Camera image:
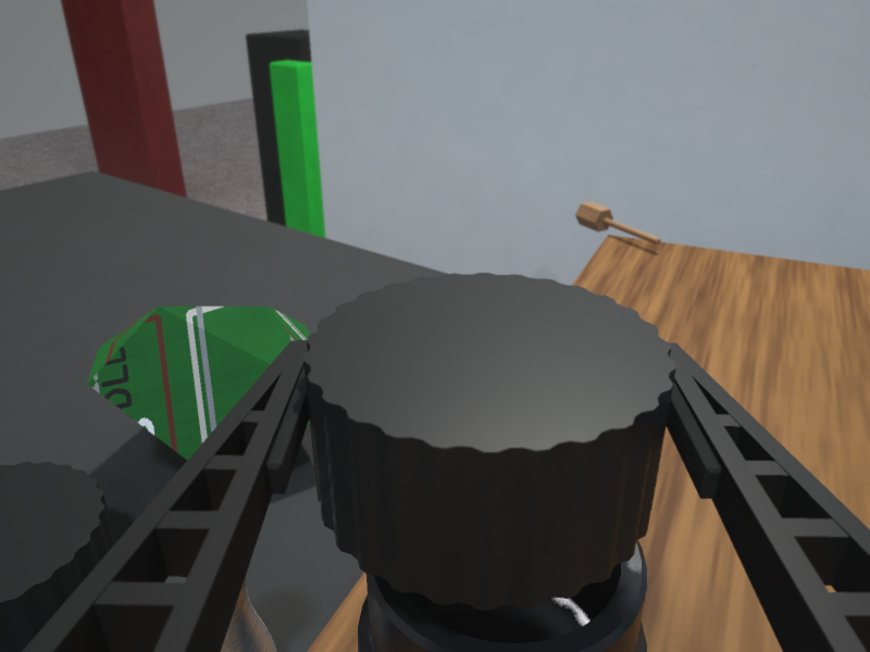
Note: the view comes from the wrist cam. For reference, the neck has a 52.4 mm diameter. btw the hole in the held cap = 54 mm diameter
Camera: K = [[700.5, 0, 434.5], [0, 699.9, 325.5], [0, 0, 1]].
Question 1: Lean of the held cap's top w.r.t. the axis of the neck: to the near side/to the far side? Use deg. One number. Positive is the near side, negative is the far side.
0
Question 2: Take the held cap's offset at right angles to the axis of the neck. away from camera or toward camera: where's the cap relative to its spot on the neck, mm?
away from camera, 2.3 mm
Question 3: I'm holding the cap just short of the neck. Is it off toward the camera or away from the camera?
It's off away from the camera.
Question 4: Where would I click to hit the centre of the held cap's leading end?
(482, 477)
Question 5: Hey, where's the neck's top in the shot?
(504, 546)
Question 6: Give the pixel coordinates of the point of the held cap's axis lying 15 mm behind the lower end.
(484, 409)
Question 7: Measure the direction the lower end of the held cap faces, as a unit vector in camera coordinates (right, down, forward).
[0.01, 0.89, 0.45]
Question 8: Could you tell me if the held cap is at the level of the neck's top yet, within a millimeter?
no
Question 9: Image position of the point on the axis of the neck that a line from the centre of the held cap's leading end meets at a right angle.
(507, 487)
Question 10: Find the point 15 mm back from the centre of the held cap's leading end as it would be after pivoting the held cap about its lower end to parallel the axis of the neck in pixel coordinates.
(484, 409)
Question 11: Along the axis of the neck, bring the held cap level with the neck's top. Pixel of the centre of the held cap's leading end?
(480, 535)
